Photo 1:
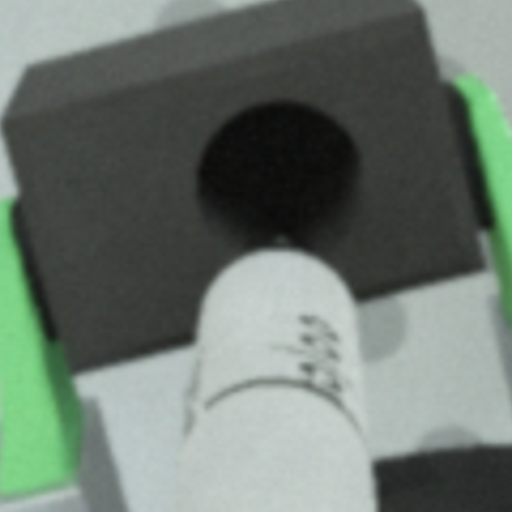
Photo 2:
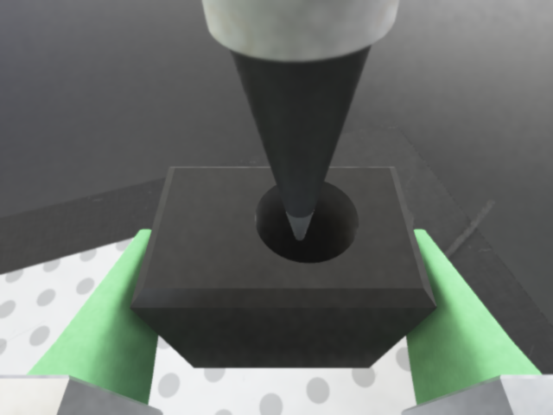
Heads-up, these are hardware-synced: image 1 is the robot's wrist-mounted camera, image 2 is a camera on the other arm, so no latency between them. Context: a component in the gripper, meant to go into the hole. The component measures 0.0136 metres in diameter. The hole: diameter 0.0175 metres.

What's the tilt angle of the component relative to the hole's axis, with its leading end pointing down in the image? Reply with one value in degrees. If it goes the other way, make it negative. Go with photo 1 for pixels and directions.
-1
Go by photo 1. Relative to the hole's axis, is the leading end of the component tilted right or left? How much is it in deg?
right, 3°
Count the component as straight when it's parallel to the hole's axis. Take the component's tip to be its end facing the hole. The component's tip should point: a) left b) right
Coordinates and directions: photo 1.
a
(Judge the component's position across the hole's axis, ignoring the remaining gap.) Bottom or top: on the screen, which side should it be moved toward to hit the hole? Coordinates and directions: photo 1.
top
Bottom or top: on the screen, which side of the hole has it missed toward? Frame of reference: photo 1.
bottom
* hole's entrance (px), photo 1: [280, 185]
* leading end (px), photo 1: [280, 244]
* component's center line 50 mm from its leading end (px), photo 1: [276, 386]
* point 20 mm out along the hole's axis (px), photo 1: [289, 224]
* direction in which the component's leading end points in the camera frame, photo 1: [0.10, -0.24, 0.97]
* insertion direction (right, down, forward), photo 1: [0.05, -0.23, 0.97]
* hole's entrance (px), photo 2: [306, 216]
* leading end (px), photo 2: [299, 236]
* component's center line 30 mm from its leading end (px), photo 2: [299, 37]
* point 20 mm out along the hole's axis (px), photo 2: [317, 120]
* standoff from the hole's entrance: 2.5 mm
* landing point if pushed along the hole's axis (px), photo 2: [298, 244]
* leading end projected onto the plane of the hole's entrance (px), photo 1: [279, 239]
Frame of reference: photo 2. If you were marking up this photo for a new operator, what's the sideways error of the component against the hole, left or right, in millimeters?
Left, 0.7 mm
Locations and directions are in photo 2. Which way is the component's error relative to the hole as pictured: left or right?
Left
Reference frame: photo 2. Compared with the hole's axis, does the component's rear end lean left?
yes
